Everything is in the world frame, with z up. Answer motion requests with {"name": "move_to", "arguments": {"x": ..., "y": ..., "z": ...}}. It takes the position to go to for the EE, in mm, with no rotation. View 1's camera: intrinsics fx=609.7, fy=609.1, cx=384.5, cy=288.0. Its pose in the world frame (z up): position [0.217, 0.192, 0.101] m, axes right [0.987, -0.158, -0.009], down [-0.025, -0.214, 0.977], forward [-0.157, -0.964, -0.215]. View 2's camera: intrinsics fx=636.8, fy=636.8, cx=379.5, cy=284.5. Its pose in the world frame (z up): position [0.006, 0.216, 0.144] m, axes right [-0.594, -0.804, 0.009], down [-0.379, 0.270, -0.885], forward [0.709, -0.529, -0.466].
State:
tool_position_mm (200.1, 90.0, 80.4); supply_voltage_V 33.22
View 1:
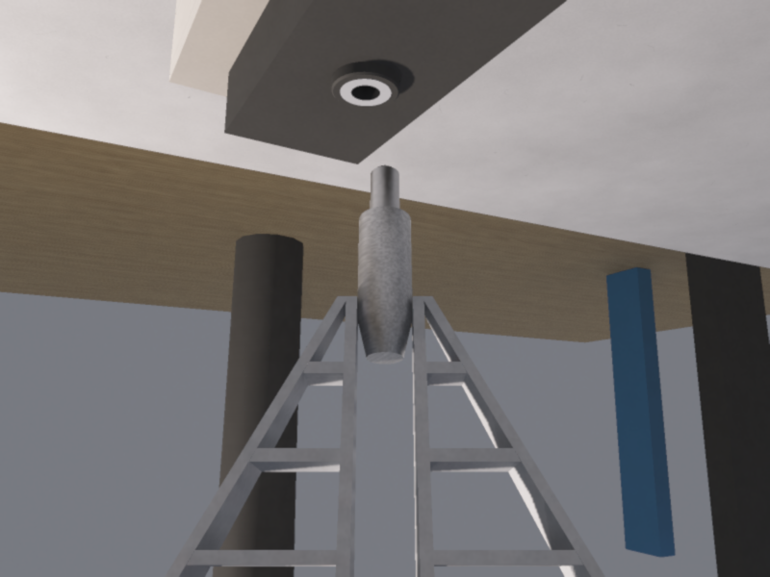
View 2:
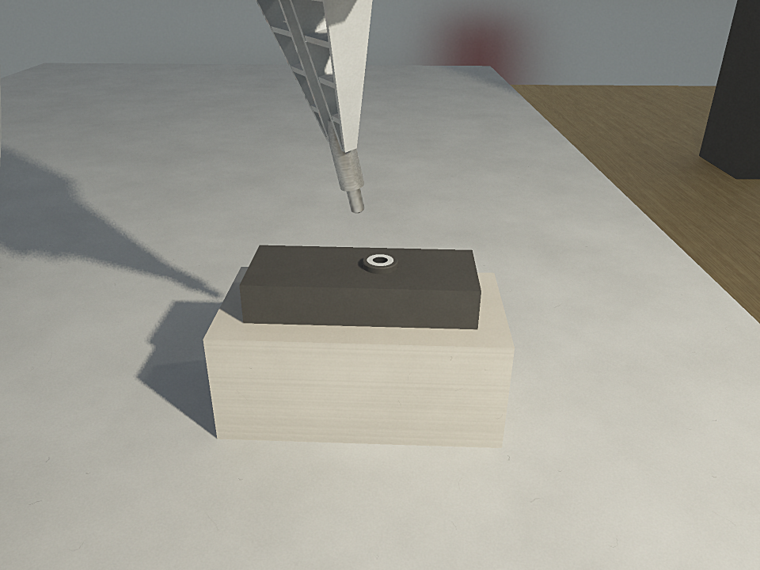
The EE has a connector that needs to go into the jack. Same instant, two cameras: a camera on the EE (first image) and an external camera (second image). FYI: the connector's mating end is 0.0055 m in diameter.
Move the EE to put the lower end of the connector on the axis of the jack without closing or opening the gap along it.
{"name": "move_to", "arguments": {"x": 194.7, "y": 83.1, "z": 80.4}}

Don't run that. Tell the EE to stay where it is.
{"name": "move_to", "arguments": {"x": 200.1, "y": 90.0, "z": 80.4}}
